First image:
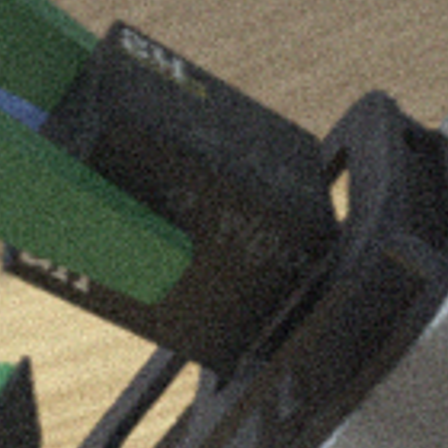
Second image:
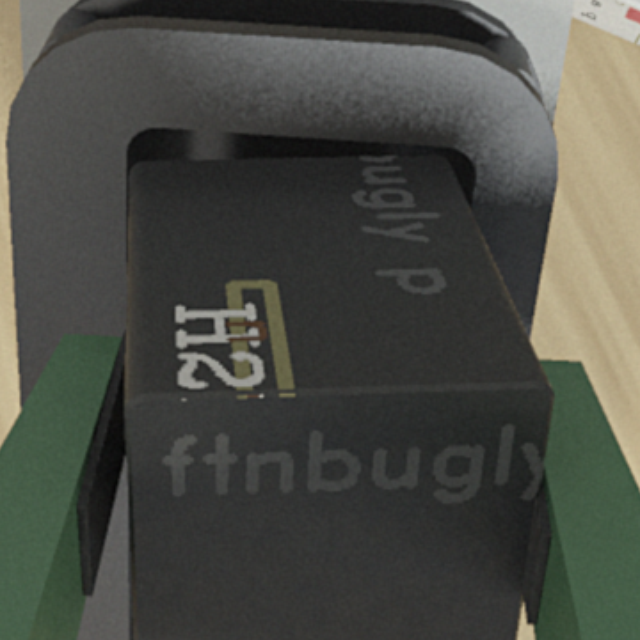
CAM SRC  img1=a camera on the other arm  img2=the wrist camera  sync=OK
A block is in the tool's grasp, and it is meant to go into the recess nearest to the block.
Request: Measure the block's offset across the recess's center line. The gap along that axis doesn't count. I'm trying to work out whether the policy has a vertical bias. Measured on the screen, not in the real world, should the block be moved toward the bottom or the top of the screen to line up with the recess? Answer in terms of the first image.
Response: Bottom
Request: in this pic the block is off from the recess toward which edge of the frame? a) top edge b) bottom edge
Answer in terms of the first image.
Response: a
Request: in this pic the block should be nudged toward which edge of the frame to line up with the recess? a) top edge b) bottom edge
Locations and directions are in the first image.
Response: b
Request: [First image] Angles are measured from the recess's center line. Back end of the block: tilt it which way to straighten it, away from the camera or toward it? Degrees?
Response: Away from the camera, 8°
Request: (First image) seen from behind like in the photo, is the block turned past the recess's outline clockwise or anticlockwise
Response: anticlockwise
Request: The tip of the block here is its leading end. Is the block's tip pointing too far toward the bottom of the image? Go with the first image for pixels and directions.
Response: No
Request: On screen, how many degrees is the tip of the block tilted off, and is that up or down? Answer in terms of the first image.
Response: 3°, up
